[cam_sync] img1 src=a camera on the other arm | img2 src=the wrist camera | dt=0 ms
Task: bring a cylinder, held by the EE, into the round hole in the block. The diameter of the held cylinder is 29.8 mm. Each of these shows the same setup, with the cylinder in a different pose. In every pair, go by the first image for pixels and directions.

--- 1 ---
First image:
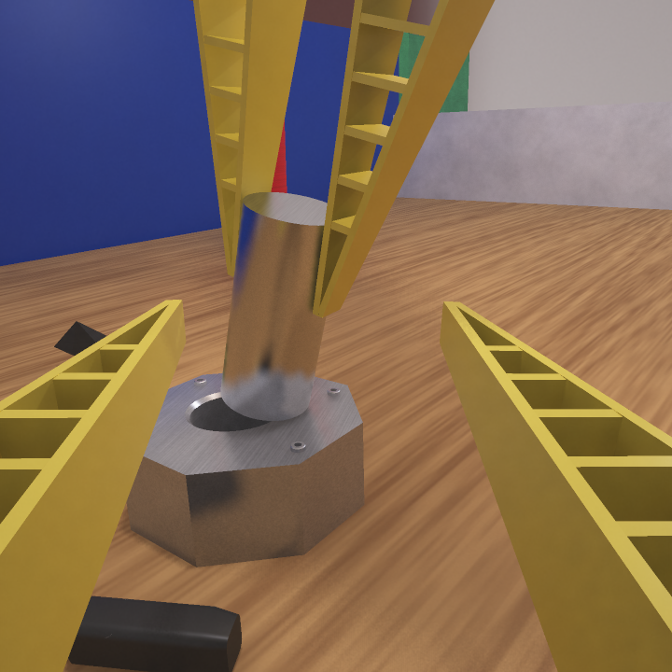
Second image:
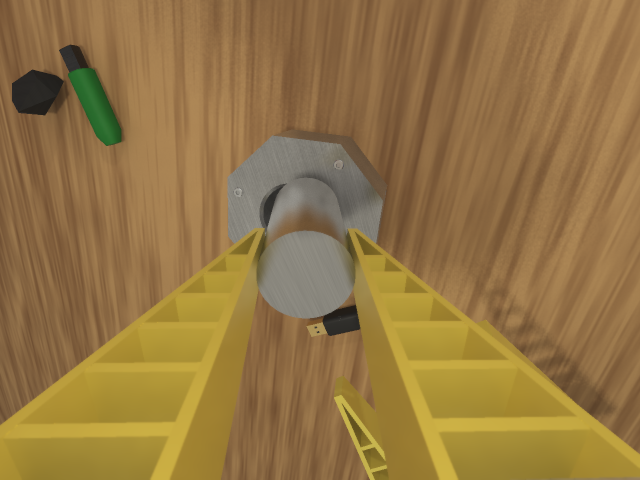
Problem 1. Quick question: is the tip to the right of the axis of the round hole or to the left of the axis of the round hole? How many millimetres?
10 mm right

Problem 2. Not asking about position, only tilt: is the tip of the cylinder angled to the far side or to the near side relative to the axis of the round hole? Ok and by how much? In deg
11° to the far side

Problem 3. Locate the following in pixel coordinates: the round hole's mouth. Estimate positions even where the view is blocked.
(235, 408)

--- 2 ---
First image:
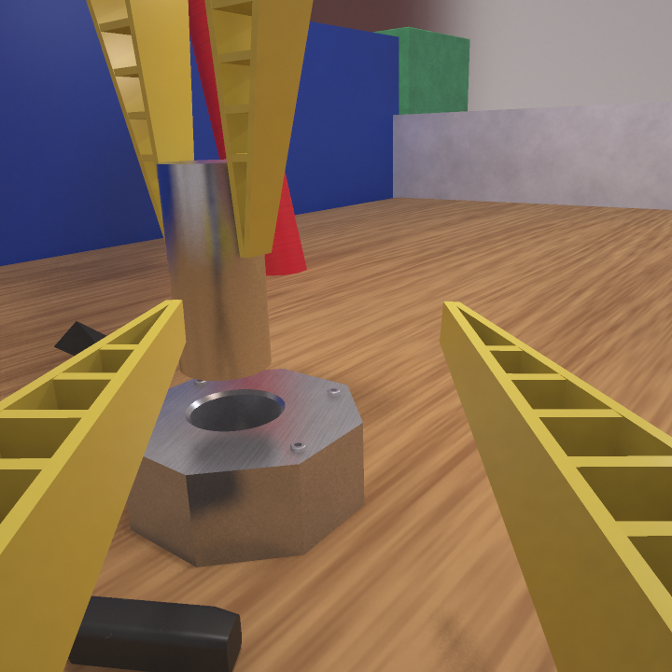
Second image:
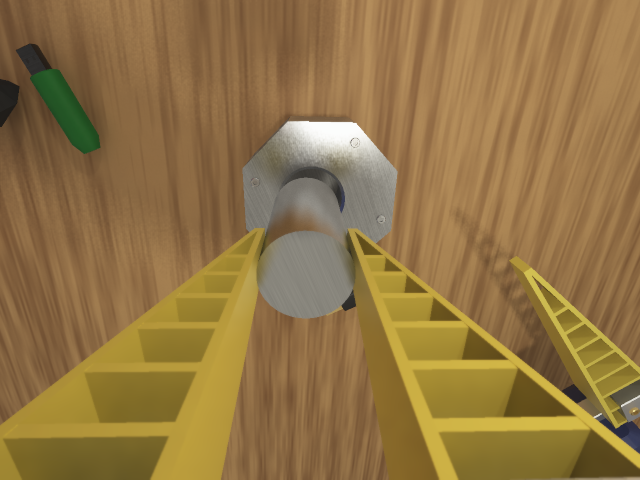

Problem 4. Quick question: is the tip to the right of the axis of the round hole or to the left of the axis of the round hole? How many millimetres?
2 mm left

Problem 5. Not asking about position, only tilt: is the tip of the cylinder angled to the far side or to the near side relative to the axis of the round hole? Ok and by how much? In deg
0°

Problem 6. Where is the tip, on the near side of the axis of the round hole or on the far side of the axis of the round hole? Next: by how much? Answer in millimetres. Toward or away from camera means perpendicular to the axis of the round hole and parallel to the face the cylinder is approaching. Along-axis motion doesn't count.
2 mm to the far side

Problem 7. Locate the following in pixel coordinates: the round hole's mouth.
(235, 408)

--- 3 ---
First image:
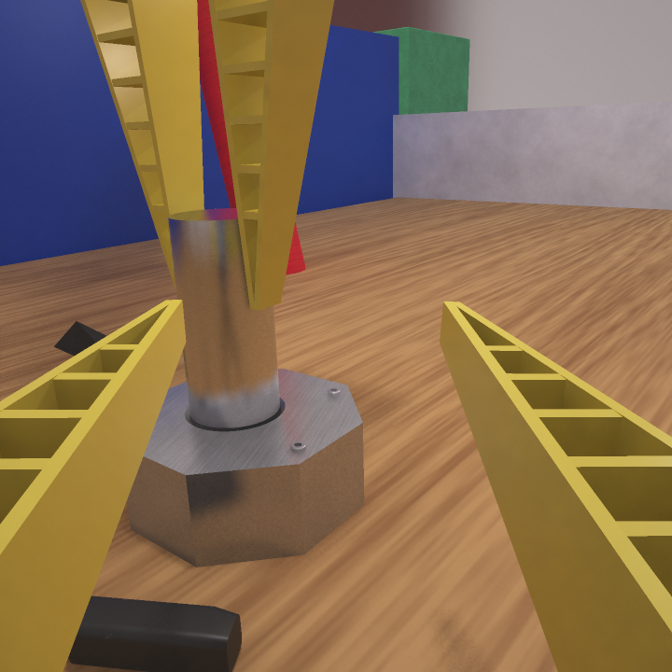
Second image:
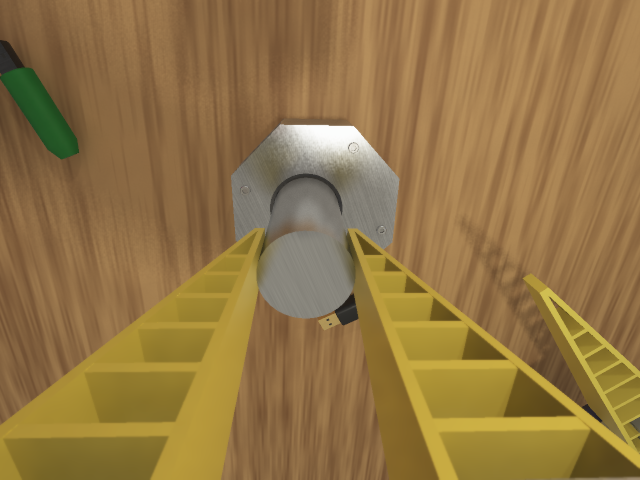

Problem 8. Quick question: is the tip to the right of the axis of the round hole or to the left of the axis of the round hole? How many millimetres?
0 mm

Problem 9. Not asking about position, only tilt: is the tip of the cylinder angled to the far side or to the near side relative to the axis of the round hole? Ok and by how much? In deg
0°

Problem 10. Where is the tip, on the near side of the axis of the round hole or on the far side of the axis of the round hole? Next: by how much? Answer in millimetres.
0 mm

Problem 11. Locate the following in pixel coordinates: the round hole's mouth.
(235, 408)

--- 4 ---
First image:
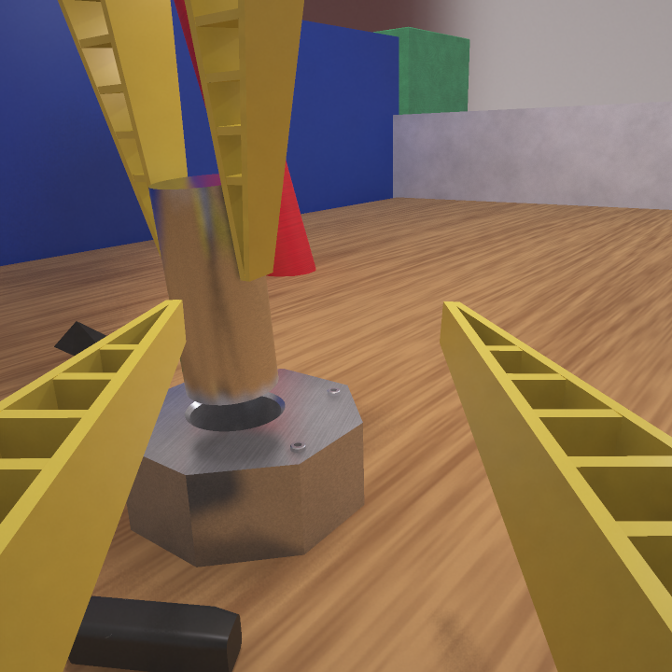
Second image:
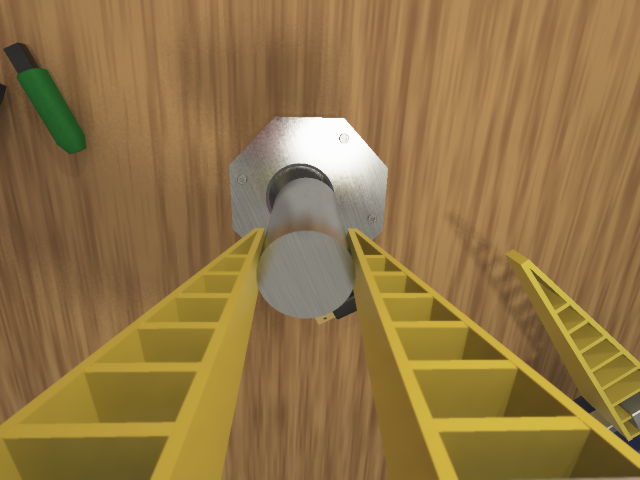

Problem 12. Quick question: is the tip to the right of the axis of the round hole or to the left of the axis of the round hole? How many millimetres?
0 mm

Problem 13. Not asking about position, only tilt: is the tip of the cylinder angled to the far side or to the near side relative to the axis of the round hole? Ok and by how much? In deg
3° to the far side

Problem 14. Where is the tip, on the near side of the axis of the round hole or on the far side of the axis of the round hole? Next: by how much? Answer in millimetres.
4 mm to the near side

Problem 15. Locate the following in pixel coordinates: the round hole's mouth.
(235, 408)
